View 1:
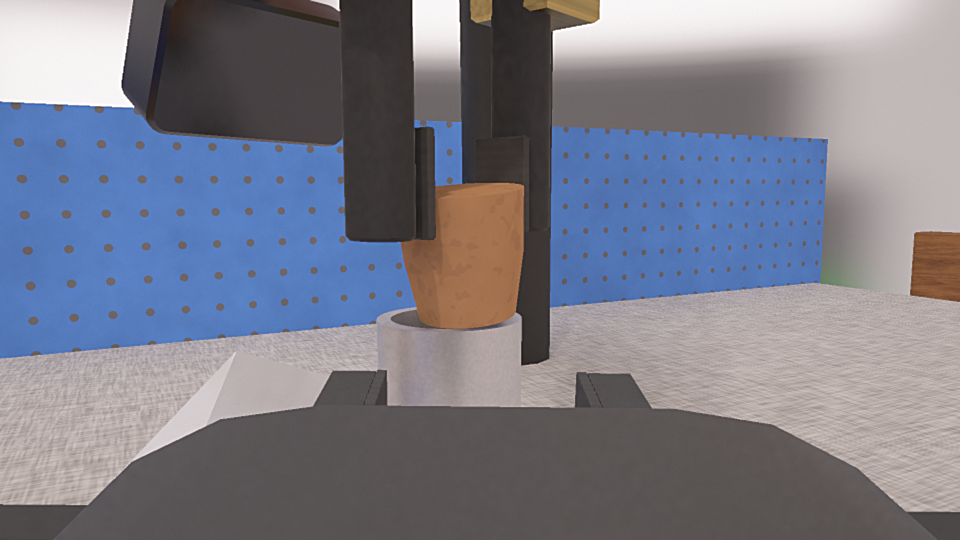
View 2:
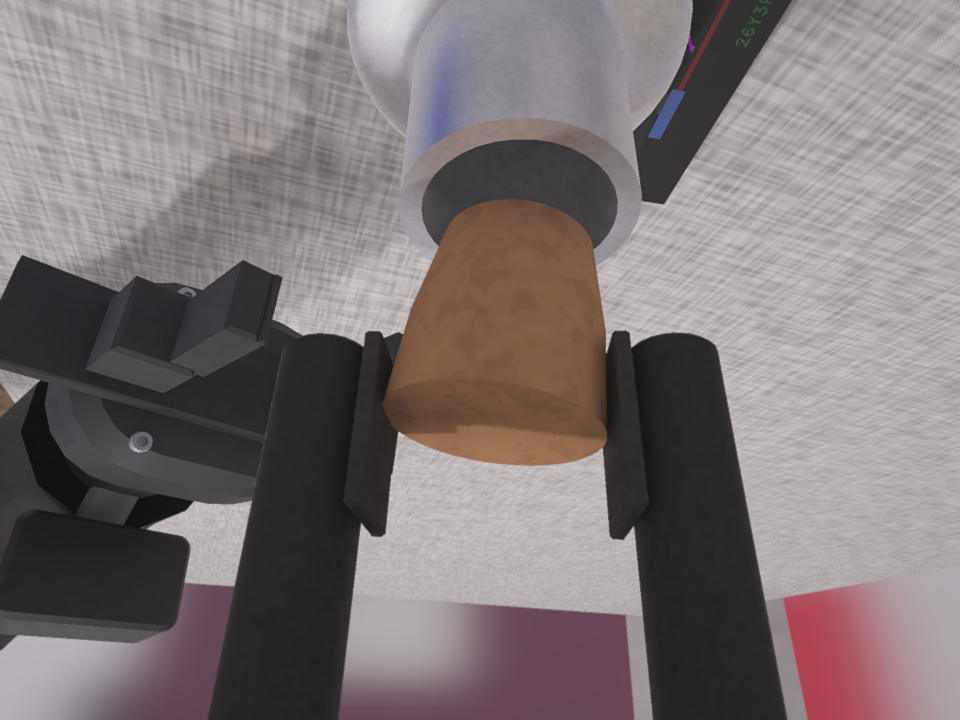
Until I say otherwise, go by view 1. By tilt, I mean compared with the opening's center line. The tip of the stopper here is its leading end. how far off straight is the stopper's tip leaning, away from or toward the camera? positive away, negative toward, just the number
+6°

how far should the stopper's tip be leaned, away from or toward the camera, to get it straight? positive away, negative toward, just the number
-6°

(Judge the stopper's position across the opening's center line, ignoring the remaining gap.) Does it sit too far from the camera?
No.

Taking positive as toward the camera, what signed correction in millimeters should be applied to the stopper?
-4.1 mm

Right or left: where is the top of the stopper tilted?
left

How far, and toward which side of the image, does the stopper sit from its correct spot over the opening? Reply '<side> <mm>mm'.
right 4.2mm

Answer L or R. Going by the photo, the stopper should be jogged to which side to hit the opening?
L

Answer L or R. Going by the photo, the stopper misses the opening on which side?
R
